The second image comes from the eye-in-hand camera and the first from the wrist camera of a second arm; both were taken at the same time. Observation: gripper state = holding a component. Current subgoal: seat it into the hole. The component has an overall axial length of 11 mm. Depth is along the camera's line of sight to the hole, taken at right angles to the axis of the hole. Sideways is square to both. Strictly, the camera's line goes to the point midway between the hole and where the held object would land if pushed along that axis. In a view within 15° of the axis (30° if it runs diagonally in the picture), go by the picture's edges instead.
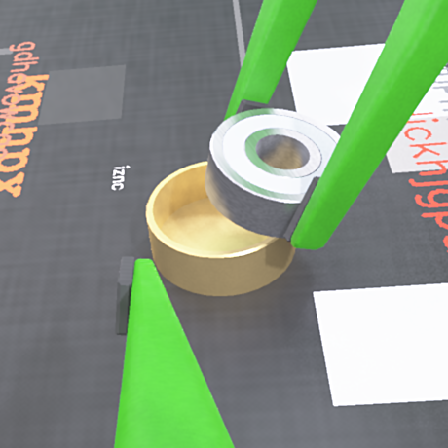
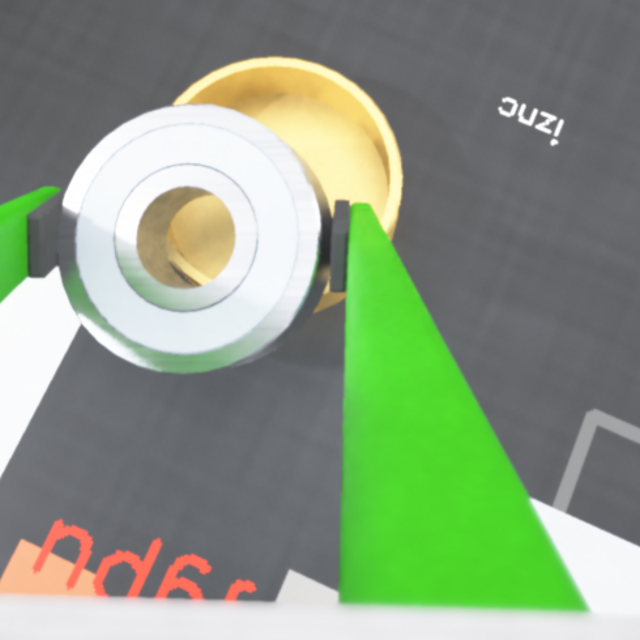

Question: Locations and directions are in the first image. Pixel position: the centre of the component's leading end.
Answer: (273, 188)
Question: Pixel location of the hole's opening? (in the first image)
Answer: (220, 204)
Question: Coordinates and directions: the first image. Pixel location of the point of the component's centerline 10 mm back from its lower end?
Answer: (281, 156)
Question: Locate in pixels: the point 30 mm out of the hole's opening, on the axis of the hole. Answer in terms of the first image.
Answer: (213, 100)
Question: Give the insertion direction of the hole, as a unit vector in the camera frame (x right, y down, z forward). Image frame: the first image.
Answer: [0.09, 0.73, 0.68]
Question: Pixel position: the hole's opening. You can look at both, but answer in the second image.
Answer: (272, 175)
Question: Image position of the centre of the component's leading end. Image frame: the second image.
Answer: (211, 242)
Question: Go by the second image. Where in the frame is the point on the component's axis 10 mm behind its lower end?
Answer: (188, 237)
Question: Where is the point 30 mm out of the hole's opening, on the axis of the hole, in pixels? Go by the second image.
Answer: (247, 100)
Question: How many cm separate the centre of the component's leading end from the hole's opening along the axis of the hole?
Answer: 0.6 cm
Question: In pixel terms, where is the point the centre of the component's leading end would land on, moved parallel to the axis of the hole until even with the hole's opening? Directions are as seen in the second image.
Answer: (218, 251)
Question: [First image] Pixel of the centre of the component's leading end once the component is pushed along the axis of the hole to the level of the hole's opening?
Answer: (273, 206)
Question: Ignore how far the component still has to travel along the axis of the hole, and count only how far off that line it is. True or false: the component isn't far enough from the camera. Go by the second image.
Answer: True
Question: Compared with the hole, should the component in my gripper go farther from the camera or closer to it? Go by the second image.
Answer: It should go farther from the camera.
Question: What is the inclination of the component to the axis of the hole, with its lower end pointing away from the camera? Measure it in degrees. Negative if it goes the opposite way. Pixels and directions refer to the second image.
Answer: 4.5
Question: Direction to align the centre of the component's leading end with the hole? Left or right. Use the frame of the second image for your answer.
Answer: Right
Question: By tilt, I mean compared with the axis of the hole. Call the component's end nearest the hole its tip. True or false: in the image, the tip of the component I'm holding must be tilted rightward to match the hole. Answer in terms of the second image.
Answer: False
